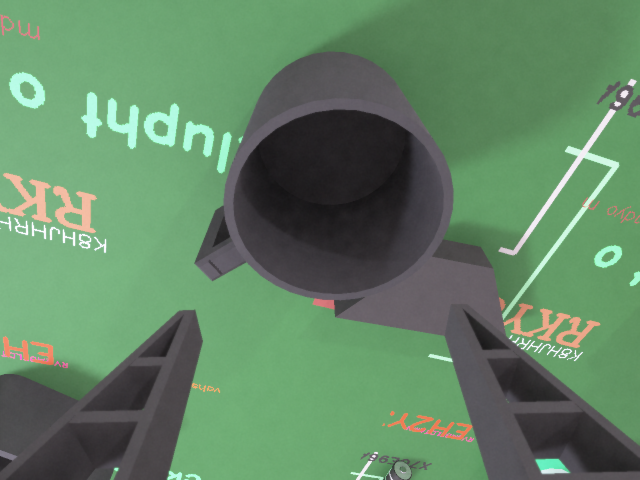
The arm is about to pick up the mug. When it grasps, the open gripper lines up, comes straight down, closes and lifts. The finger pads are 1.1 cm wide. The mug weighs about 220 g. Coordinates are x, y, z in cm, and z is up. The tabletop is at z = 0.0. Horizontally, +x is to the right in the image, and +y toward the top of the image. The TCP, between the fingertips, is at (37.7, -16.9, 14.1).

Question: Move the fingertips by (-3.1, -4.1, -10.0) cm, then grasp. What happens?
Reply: A finger hits the mug on the way in.

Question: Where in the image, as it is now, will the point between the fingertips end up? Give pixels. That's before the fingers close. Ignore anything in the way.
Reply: (256, 239)

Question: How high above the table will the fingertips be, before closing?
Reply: 4.1 cm
